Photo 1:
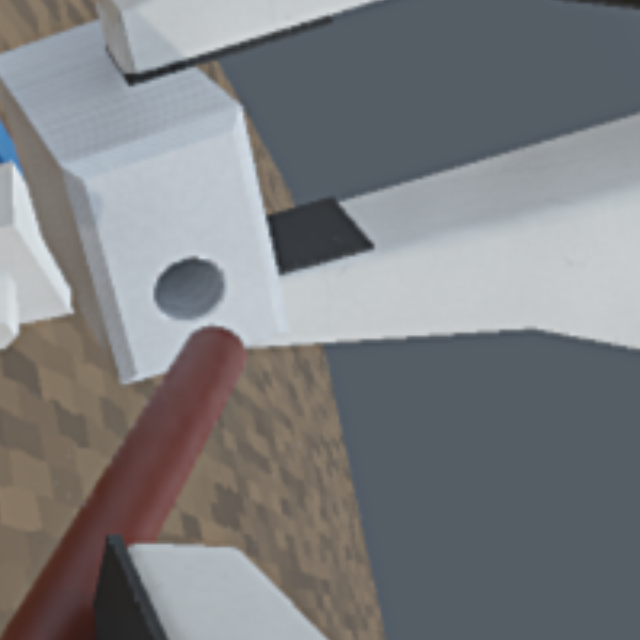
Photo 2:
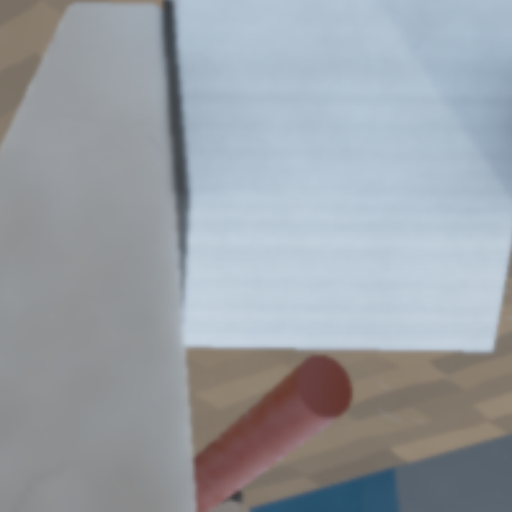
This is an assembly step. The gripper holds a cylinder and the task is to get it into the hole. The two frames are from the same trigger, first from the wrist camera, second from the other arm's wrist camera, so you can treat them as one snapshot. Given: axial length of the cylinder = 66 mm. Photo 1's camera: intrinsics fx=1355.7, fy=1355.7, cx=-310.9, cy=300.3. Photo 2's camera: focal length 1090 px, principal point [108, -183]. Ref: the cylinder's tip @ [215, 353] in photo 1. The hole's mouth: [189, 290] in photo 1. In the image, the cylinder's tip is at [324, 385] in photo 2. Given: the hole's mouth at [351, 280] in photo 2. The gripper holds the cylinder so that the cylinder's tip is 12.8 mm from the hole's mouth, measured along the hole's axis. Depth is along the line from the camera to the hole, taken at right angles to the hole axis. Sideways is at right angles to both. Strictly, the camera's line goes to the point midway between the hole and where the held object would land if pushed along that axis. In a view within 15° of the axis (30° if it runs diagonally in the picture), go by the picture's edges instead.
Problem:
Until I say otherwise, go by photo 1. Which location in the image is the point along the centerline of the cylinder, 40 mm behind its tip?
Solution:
[73, 602]

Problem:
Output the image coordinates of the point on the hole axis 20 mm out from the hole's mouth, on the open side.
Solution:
[269, 398]

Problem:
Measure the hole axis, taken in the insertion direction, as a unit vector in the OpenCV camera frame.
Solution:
[0.03, -0.42, 0.91]

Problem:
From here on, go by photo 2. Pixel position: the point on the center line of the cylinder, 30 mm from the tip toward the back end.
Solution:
[222, 468]

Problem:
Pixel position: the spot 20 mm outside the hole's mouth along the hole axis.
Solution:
[330, 466]

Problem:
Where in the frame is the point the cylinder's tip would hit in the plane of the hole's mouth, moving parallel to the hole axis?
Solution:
[337, 265]

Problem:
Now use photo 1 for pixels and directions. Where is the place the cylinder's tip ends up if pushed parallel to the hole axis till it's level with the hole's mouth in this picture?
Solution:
[169, 289]

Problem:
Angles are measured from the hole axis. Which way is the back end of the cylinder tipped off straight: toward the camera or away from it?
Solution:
The back end is tipped toward the camera.

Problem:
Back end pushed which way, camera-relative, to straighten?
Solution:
Away from the camera.

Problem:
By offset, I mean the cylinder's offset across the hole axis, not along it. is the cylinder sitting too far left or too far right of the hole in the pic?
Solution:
too far left

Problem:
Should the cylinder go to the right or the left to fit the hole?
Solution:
It should go to the right.

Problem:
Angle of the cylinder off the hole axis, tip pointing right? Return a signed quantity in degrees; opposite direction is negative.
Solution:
21.1

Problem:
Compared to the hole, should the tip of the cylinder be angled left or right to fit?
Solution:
Left.

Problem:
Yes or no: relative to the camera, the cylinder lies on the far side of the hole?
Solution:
No

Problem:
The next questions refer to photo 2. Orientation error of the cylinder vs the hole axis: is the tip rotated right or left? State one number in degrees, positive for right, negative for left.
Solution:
18.5

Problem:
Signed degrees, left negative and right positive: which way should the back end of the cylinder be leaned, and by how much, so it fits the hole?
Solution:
+18.5°
